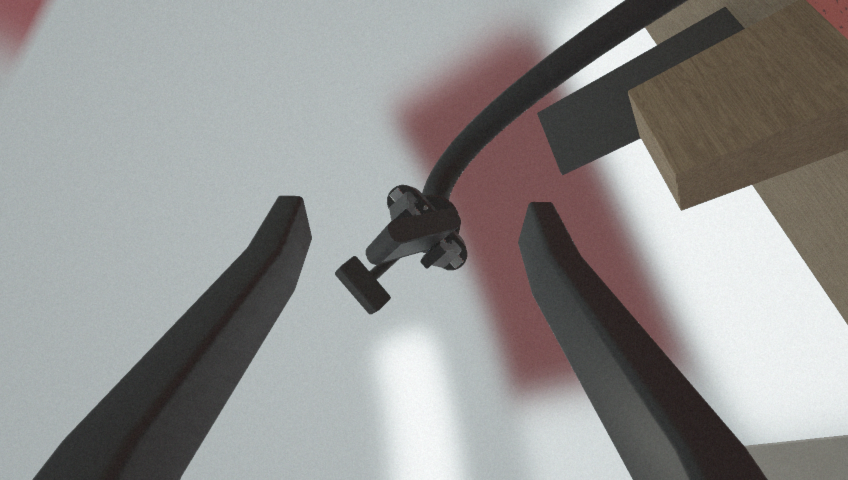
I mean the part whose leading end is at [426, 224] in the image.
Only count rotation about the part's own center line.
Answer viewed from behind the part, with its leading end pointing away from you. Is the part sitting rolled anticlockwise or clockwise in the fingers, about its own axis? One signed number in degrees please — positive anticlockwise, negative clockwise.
24

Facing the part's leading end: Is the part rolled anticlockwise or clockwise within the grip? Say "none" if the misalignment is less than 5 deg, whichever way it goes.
Clockwise

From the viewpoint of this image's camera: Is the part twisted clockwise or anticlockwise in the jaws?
Clockwise

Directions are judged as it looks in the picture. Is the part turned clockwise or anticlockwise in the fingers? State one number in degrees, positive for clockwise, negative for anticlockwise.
24
